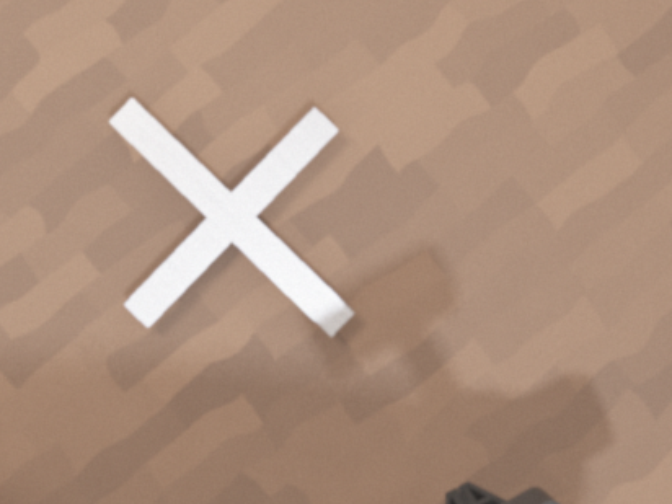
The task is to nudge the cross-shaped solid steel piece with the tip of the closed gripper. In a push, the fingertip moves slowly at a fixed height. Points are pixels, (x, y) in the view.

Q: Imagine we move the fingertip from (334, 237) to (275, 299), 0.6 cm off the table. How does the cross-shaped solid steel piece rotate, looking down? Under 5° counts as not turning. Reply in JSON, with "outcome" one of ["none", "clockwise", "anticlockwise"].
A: {"outcome": "clockwise"}
